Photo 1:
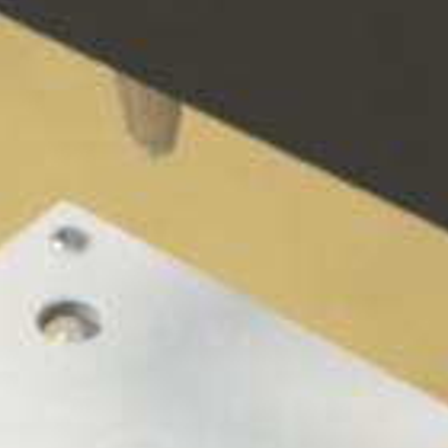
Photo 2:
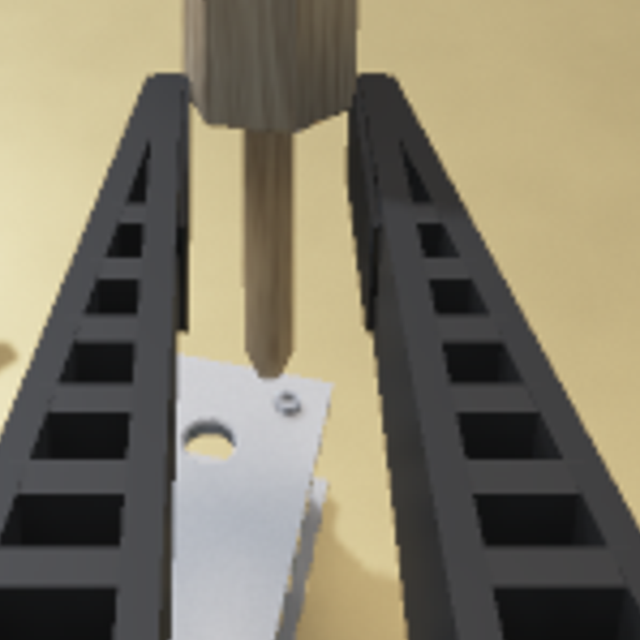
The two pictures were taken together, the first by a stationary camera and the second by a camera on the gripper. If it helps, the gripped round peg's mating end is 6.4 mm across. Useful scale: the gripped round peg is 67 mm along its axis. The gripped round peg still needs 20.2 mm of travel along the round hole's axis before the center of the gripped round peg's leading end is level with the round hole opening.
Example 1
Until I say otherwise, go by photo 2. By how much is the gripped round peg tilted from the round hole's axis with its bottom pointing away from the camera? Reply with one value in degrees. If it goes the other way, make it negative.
-13

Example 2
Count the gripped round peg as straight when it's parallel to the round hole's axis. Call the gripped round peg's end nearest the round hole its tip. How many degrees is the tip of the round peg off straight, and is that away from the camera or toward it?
13°, toward the camera

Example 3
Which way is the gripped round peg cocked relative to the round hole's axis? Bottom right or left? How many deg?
right, 1 degree

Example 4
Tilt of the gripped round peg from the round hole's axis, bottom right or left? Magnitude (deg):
right, 1 degree

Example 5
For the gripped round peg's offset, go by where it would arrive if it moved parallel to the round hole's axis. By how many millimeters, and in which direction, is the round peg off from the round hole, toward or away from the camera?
7.2 mm toward the camera

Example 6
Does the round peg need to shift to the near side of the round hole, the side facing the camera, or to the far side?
far

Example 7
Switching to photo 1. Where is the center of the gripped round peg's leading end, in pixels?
[159, 148]

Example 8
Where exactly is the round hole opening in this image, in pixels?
[71, 318]

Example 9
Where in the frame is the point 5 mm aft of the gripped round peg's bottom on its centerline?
[148, 107]

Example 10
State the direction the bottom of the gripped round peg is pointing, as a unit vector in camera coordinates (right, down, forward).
[0.25, 0.72, 0.64]

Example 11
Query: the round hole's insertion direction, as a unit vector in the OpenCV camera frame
[0.04, 0.68, 0.73]

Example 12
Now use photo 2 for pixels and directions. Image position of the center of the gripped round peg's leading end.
[269, 372]

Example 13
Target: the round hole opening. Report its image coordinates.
[209, 440]

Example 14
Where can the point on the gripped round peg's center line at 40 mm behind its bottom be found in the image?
[268, 73]

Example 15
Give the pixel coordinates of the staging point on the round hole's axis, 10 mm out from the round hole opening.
[209, 387]

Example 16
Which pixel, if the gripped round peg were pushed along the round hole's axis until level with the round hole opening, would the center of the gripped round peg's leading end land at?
[267, 485]

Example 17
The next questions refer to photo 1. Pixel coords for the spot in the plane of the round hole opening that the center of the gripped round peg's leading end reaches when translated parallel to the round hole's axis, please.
[162, 294]
